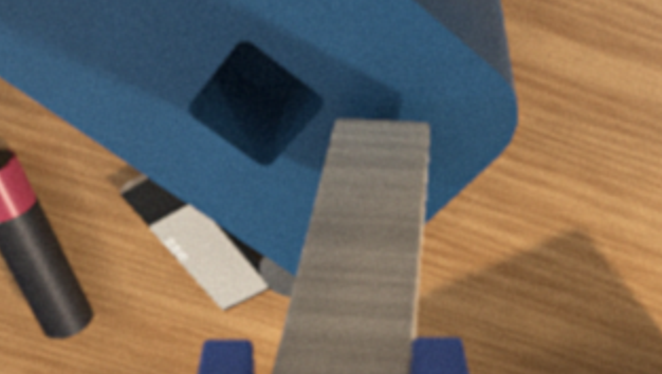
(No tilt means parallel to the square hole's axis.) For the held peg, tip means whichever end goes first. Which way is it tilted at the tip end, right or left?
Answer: right
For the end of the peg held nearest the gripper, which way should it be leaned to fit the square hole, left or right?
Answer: right
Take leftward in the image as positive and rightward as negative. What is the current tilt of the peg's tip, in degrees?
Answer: -3°
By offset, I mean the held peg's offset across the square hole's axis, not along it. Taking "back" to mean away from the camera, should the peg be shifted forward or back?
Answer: forward
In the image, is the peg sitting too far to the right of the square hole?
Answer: Yes
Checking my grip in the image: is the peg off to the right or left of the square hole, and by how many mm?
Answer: Right, 22 mm
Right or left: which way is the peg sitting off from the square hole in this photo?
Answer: right
